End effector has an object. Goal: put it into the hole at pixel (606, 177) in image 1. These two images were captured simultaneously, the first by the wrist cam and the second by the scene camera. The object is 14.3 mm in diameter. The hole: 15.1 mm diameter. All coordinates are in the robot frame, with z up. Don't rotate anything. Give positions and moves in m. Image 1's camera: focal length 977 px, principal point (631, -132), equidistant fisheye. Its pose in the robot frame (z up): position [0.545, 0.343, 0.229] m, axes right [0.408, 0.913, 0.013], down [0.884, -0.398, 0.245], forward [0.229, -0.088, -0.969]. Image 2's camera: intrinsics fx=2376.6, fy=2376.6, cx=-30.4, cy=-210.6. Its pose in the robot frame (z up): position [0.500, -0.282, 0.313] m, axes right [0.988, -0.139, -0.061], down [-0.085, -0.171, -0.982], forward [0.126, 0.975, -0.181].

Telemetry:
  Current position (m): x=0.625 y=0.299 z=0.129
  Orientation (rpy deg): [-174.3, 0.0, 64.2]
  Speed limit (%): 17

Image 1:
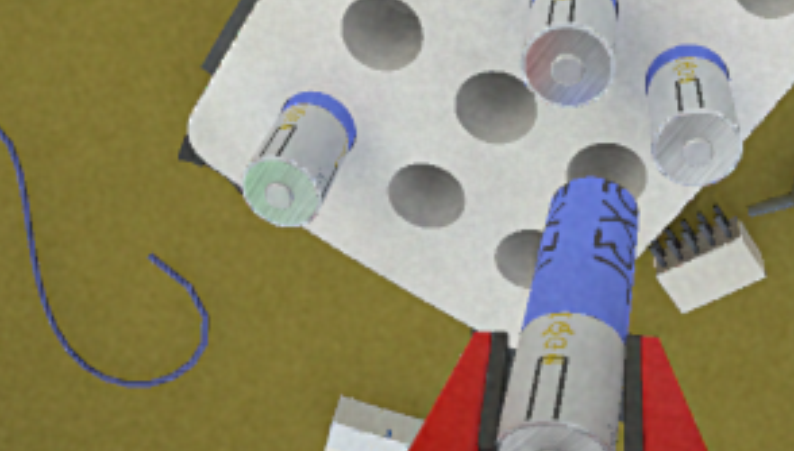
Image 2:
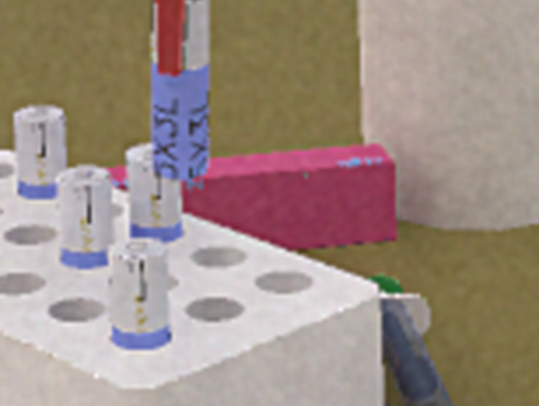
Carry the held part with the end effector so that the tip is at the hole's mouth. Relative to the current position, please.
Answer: x=0.009 y=-0.002 z=-0.024
